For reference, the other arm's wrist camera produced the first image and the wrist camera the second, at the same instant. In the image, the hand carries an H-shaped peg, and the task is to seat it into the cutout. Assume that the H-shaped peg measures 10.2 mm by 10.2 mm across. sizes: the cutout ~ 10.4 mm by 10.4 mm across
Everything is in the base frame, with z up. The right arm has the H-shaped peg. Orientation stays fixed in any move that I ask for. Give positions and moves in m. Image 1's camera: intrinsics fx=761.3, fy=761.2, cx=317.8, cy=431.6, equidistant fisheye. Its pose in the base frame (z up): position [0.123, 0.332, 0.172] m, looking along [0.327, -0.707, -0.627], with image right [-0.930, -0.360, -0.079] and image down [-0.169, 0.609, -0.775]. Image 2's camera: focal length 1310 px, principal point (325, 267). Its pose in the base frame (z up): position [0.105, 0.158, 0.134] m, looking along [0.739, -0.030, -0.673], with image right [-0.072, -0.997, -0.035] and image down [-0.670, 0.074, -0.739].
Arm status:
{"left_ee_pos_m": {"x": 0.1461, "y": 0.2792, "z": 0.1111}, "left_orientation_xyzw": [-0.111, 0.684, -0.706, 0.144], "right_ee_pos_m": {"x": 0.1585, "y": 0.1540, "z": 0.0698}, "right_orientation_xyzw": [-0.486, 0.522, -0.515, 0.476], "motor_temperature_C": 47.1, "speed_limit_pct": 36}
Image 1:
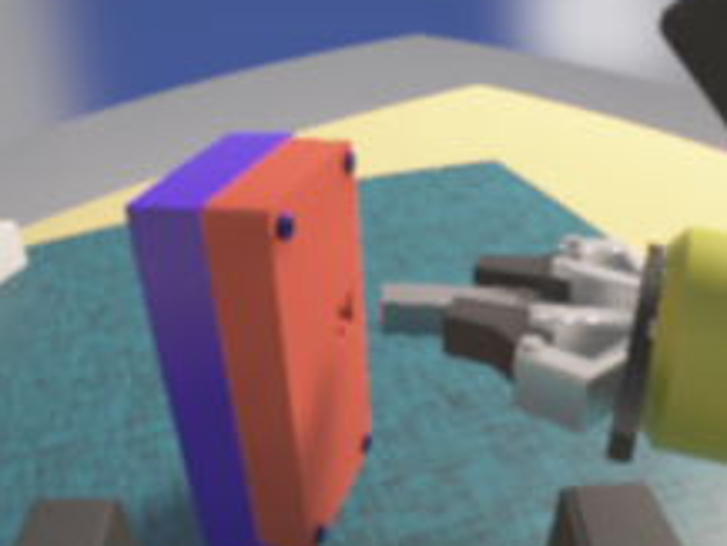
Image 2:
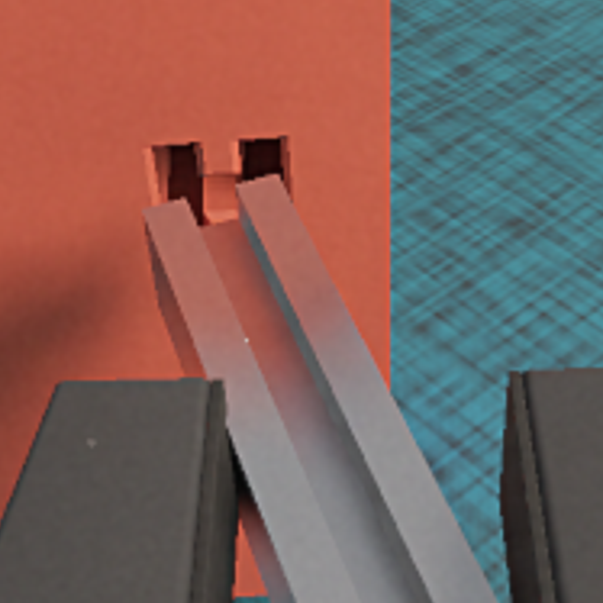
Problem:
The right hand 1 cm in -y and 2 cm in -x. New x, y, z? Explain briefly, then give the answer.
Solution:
Now at {"x": 0.1585, "y": 0.1540, "z": 0.0698}
Move by {"x": -0.0200, "y": -0.0100, "z": 0.0000}
x: 0.1585 - 0.0200 = 0.1385
y: 0.1540 - 0.0100 = 0.1440
z: 0.0698 + 0.0000 = 0.0698
Final answer: {"x": 0.1385, "y": 0.1440, "z": 0.0698}
